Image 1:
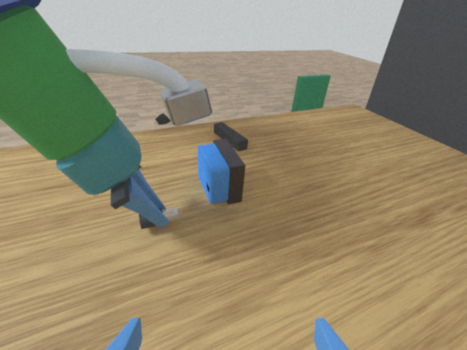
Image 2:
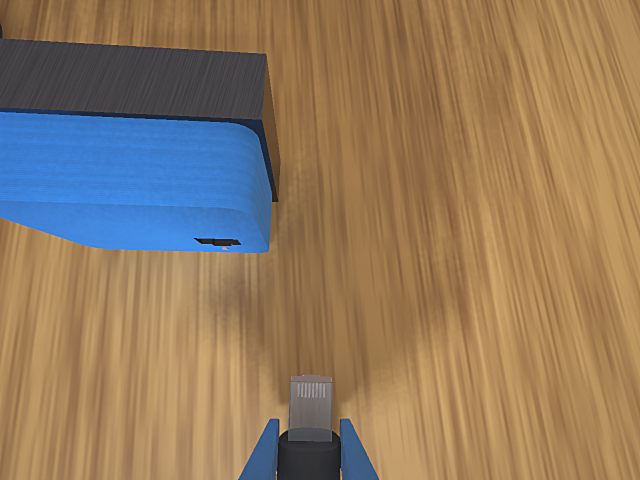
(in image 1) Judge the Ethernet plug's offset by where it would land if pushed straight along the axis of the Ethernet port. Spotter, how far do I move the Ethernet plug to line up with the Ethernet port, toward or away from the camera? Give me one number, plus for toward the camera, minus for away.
-20 mm

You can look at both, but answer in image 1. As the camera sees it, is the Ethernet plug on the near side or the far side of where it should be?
the near side

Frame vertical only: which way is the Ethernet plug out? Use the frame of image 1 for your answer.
Toward the bottom

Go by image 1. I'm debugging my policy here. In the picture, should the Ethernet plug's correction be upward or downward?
Upward

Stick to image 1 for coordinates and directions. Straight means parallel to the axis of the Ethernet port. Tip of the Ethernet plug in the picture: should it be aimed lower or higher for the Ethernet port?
lower

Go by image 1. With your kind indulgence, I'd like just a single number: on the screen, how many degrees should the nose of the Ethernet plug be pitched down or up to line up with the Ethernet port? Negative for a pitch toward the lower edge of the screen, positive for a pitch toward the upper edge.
-1.5°

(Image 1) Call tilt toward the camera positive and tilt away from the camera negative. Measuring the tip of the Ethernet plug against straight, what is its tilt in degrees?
+2.0°

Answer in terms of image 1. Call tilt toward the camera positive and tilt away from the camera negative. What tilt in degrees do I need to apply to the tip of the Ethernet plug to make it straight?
-2.0°

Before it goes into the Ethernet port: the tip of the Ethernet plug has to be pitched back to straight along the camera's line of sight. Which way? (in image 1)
Away from the lens
